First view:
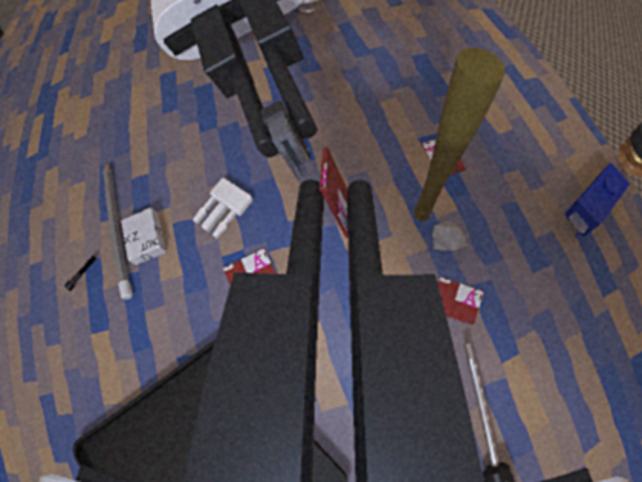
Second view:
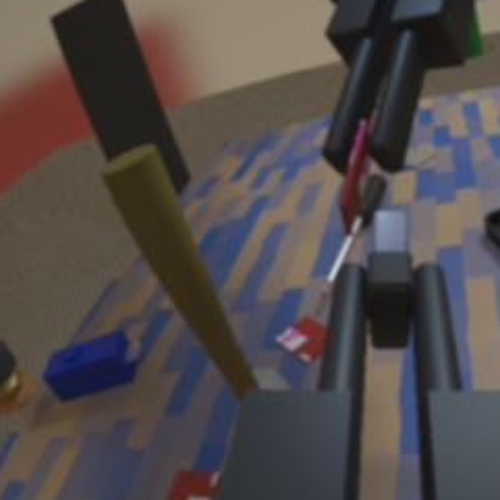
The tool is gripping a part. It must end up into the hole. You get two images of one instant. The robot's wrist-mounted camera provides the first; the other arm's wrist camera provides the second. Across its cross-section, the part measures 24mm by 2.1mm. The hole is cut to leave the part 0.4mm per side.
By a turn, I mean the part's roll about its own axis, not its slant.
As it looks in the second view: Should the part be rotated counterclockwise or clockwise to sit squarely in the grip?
Counterclockwise

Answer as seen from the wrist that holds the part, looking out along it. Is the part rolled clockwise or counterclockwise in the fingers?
Counterclockwise

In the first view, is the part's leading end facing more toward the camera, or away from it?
Away
